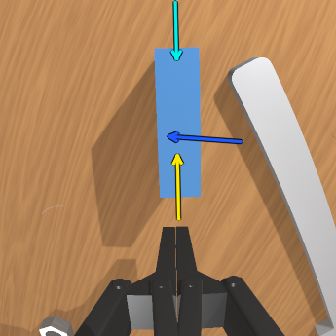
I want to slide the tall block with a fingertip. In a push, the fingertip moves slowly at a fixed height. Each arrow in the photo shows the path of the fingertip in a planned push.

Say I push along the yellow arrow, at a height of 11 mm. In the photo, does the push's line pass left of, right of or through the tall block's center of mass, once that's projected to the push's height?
Through it

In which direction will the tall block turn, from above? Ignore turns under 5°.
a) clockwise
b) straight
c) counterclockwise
b
